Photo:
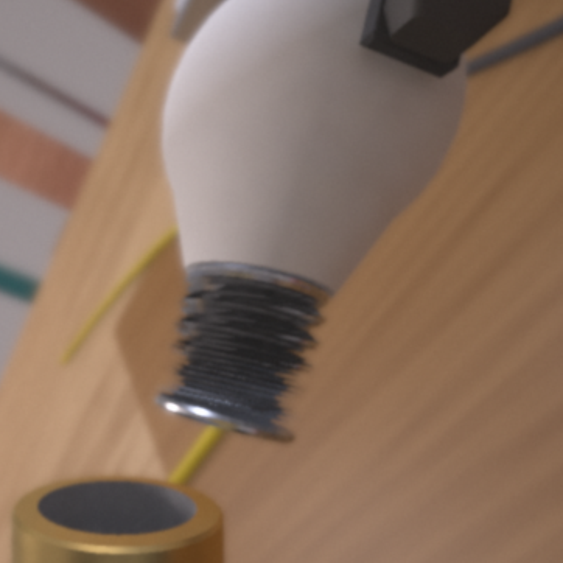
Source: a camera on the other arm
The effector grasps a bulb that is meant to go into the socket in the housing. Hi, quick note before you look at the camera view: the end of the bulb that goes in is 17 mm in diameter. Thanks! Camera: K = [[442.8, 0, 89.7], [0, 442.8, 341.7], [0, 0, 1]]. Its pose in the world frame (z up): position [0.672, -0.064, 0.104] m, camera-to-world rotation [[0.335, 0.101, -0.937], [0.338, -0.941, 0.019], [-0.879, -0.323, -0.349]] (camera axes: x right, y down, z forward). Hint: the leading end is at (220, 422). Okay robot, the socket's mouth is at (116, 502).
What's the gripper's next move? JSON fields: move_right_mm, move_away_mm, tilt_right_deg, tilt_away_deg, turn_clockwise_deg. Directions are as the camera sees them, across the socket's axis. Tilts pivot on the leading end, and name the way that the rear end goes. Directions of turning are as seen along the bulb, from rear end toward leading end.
{"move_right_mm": -11.8, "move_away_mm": -5.0, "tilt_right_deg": -14, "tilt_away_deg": -3, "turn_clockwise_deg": 0}
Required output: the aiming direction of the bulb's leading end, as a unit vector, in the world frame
[0.03, -1.00, -0.08]
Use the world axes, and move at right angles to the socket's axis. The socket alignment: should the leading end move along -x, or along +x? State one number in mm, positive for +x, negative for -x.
-1.5
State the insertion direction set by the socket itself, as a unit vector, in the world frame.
[0.12, -0.94, -0.32]
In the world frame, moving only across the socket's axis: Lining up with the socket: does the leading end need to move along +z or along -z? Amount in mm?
+z, 12.0 mm
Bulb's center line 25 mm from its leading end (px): (271, 219)
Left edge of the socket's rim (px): (40, 498)
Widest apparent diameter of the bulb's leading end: 138 px
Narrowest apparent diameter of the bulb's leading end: 10 px
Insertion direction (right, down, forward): [0.00, 1.00, -0.02]
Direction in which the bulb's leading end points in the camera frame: [-0.25, 0.97, -0.02]
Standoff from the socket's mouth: 8.4 mm
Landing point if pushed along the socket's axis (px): (220, 494)
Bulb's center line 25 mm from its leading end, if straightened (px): (218, 212)
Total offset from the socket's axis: 12.8 mm
